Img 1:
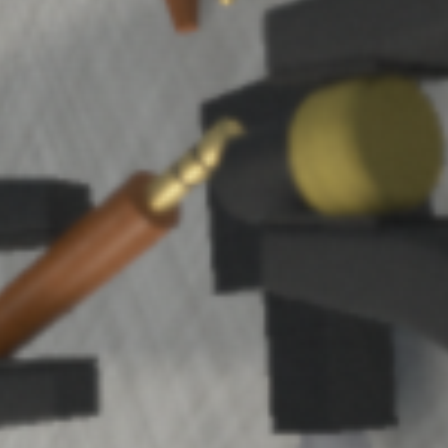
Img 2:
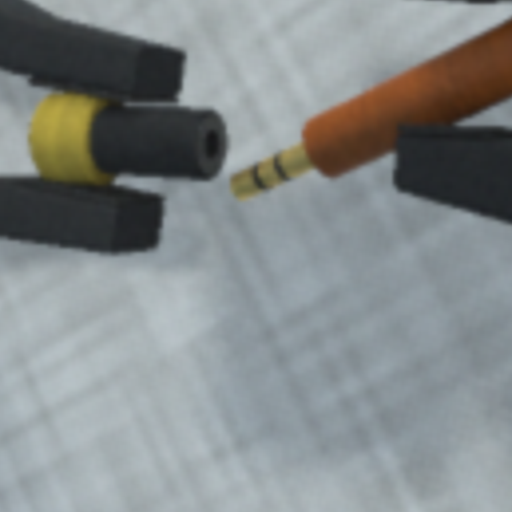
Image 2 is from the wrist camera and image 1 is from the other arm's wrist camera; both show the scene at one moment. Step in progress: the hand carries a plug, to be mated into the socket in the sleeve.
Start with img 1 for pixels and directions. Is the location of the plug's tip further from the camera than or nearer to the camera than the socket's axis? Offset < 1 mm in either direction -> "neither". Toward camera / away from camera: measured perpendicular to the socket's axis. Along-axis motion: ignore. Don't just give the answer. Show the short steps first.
Img 1: leading end at x=235, y=131, socket at x=246, y=177
Img 2: leading end at x=236, y=188, socket at x=211, y=144
Let g be the gap along the axis, d the offset away from img 1's camera, and s the offset downward in img 1
s ≈ -4.8 mm
In img 1 it looks 0.0 mm out along the axis: 0.58 g - 0.82 d - 0.02 s = 0.0
In img 2 it looks 3.3 mm out along the axis: 0.87 g + 0.49 d + 0.11 s = 3.3
Solving: g = 3.1 mm, d = 2.3 mm
Final answer: Further

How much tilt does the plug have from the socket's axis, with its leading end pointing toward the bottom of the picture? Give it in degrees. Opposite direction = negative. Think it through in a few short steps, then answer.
Leading end at x=235, y=131
30 mm back along its center line: x=73, y=268
If it were straight, that would be at x=97, y=172
The difference has a component of 85.8 px toward the bottom of the picture
At about 8.47 px/mm, that's 85.8 / 8.47 = 10.1 mm
Its rear end leans asin(10.1 / 30) = 20° that way, so its leading end points toward the top of the picture
Final answer: -20

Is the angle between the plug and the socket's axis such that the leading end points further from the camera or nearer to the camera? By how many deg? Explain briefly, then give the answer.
Leading end at x=235, y=131
30 mm back along its center line: x=73, y=268
If it were straight, that would be at x=97, y=172
The difference has a component of 60.4 px nearer to the camera
At about 7.39 px/mm, that's 60.4 / 7.39 = 8.2 mm
Its rear end leans asin(8.2 / 30) = 16° that way, so its leading end points further from the camera
Final answer: Further, 16 degrees
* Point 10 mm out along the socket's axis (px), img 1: x=194, y=190
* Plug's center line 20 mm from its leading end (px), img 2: x=364, y=128
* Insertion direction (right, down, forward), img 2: [-0.77, -0.03, 0.64]
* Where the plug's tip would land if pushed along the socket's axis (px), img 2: x=214, y=187
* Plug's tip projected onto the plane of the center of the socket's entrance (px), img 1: x=252, y=125
